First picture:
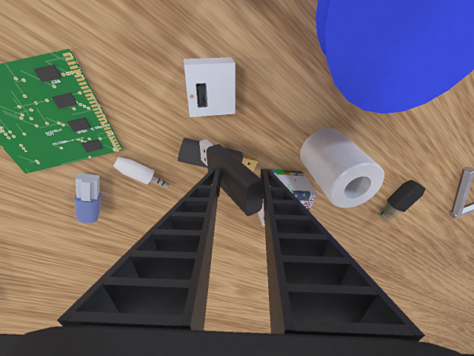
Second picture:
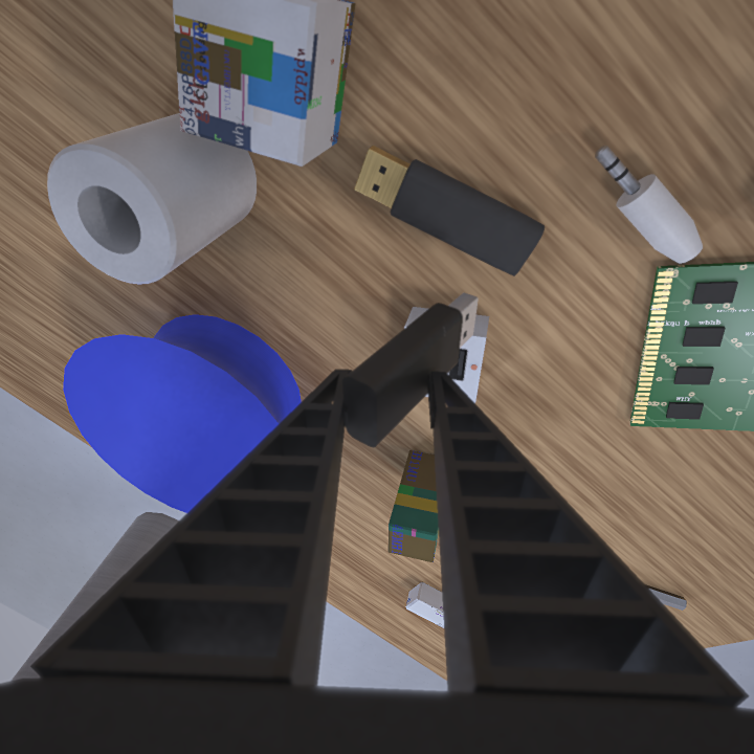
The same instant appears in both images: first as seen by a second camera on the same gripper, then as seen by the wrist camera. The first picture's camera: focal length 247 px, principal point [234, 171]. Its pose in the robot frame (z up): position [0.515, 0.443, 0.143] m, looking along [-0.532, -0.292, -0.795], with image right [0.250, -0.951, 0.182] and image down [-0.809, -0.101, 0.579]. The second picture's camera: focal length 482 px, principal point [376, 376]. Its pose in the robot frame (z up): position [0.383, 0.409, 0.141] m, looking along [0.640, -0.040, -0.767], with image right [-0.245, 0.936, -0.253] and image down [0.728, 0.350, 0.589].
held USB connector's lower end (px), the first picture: [203, 149]
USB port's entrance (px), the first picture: [201, 95]
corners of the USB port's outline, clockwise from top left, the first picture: [196, 83], [205, 83], [207, 106], [198, 107]
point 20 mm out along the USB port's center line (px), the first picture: [205, 110]
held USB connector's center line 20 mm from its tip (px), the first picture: [221, 166]
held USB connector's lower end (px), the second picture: [468, 314]
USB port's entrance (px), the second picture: [457, 364]
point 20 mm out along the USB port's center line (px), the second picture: [449, 403]
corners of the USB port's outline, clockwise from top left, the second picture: [452, 347], [467, 349], [463, 380], [448, 378]
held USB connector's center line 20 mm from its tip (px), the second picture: [430, 349]
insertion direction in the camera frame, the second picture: [0.25, -0.59, 0.77]
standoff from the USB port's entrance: 12 mm
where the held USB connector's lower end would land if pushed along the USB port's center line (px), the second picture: [473, 293]
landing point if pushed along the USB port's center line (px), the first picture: [202, 139]
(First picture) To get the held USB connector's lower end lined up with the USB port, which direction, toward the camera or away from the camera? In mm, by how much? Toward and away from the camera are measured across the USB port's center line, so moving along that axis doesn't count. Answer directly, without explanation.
toward, 25 mm
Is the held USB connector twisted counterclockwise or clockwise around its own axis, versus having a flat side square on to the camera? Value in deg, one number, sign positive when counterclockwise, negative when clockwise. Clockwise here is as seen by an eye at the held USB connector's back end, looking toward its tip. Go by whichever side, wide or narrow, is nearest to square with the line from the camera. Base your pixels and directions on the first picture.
-35
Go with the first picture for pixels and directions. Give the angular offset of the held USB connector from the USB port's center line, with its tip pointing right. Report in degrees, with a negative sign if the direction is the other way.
-21
